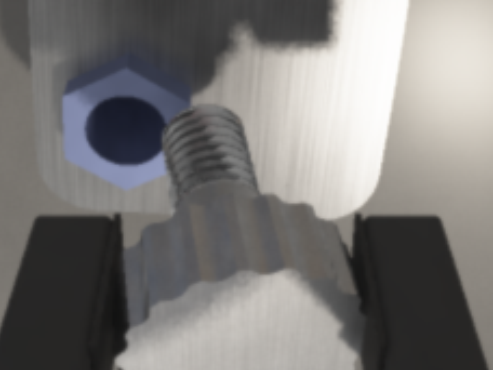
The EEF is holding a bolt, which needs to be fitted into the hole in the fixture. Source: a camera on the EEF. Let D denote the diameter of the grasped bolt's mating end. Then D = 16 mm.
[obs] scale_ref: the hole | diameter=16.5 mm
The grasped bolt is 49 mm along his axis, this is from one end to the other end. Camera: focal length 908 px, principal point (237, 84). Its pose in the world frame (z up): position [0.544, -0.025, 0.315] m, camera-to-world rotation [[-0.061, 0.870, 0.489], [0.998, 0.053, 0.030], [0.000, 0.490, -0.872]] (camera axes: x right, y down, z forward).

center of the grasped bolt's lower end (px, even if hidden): (202, 134)
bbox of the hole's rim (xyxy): [85, 95, 167, 165]
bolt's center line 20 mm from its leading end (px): (217, 211)
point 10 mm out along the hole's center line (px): (120, 159)
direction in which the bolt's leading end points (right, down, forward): [-0.16, -0.63, 0.76]
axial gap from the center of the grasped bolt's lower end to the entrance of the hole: 8 mm
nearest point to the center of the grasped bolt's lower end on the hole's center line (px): (121, 153)
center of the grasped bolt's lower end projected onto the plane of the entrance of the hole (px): (203, 112)

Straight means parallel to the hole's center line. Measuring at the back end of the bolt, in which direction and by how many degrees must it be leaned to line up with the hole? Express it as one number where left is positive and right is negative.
+11°

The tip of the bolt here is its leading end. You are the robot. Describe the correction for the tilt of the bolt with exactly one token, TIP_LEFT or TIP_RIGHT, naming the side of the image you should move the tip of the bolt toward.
TIP_RIGHT

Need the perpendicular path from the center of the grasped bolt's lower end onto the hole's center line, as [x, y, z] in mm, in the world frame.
[5.4, -15.2, 0.0]

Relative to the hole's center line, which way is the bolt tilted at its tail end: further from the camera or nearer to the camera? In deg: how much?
9° further

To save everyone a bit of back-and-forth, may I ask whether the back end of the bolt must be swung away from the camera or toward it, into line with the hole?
Toward

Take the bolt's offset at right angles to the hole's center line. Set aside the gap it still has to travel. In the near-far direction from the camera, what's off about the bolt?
It's too near the camera.

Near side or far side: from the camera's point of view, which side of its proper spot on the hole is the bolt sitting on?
Near side

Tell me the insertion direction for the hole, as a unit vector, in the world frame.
[0.00, 0.00, -1.00]

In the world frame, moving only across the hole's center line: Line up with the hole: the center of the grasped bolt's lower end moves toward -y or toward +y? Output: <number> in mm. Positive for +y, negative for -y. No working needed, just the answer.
-15

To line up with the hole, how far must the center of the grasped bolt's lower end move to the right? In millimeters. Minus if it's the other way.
-15

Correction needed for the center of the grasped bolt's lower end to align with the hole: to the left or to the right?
left
